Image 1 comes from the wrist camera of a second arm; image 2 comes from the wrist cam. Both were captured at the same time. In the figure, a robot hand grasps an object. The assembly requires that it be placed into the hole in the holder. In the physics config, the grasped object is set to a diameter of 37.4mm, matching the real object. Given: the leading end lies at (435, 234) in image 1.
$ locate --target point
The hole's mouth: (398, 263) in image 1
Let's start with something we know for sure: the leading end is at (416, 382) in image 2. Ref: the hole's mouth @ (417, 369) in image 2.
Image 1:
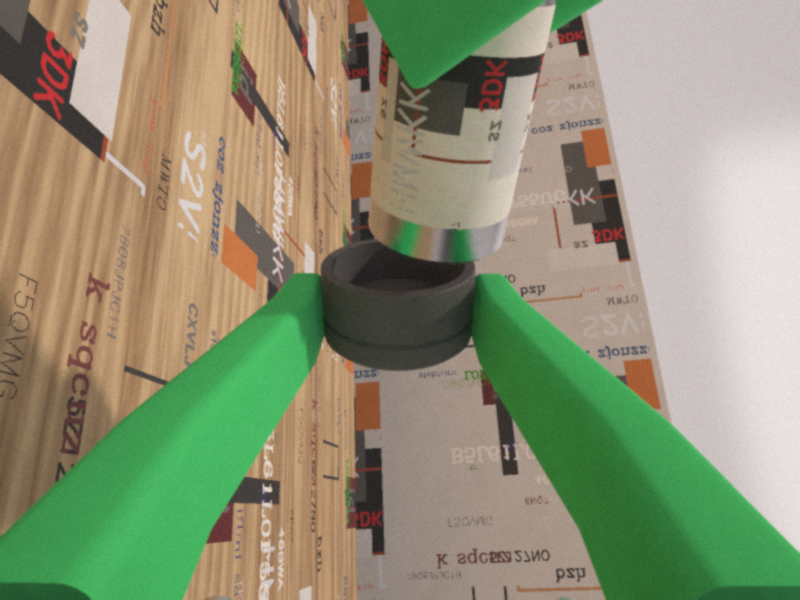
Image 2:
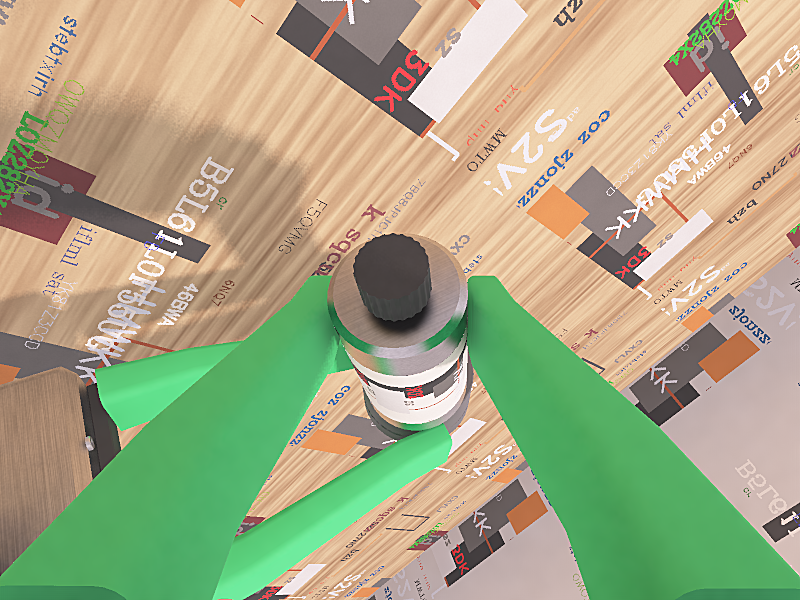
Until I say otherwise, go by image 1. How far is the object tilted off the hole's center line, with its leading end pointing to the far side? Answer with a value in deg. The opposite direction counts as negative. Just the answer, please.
8

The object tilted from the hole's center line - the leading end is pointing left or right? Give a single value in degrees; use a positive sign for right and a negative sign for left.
-6

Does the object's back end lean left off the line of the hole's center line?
no

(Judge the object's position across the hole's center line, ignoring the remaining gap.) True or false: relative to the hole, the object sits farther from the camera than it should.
False

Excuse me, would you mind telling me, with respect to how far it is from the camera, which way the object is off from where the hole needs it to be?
Too near the camera

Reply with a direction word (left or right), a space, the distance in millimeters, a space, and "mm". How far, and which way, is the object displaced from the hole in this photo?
right 10.4 mm

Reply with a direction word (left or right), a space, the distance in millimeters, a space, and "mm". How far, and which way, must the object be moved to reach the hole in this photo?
left 10.4 mm
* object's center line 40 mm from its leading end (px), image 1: (456, 85)
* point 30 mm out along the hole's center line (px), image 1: (398, 161)
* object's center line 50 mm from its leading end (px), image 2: (404, 328)
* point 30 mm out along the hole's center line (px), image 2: (418, 329)
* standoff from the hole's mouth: 11.0 mm
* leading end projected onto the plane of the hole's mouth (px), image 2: (416, 395)
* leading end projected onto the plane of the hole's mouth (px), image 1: (433, 270)
